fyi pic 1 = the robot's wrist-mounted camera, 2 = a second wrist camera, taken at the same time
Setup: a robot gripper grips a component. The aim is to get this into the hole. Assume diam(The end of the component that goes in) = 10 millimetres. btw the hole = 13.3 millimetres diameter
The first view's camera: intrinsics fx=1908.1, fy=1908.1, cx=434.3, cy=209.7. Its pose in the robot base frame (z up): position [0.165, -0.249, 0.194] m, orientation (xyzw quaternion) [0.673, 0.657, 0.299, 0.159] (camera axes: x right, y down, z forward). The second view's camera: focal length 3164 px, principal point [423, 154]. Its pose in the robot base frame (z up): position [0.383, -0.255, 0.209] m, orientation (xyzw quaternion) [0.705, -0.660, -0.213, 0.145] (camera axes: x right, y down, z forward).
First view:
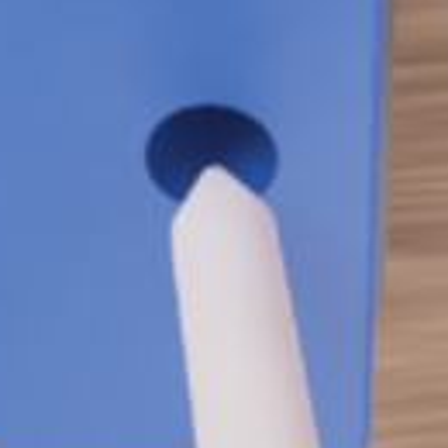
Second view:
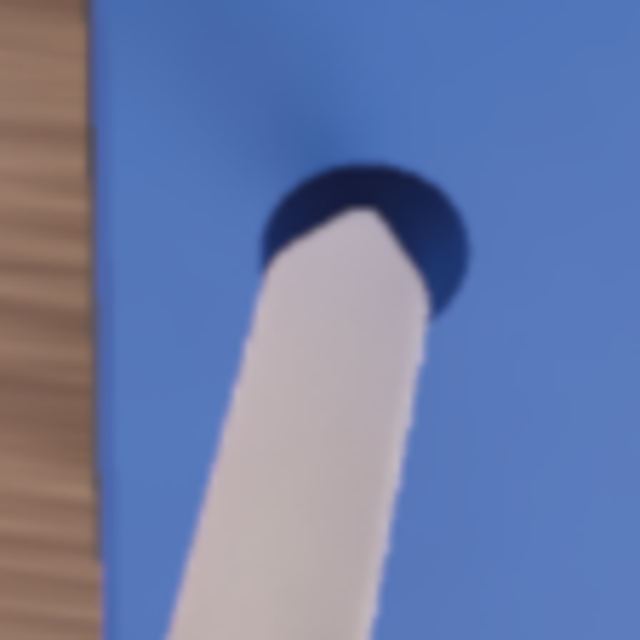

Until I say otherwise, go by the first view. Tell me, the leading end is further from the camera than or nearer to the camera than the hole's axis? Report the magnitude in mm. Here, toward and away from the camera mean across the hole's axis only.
2.1 mm further
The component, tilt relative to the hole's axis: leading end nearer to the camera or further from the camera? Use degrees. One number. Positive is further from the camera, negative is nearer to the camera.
1.4
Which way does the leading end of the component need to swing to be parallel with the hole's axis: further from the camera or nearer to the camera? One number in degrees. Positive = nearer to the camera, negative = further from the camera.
1.4
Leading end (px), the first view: [214, 177]
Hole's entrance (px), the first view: [211, 158]
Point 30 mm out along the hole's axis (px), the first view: [193, 361]
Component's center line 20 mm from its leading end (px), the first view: [235, 304]
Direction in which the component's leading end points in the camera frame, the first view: [-0.18, -0.60, 0.78]
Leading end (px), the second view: [362, 227]
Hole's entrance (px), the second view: [364, 254]
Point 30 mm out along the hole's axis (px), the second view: [381, 539]
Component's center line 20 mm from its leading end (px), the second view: [321, 408]
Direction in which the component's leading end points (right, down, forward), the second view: [0.10, -0.50, 0.86]
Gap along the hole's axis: 0.3 mm
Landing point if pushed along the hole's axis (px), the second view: [361, 225]
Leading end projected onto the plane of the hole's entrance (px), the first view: [214, 175]
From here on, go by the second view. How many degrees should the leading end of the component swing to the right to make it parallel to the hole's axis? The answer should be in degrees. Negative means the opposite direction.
-8.4
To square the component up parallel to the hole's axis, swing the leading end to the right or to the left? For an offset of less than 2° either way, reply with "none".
Left
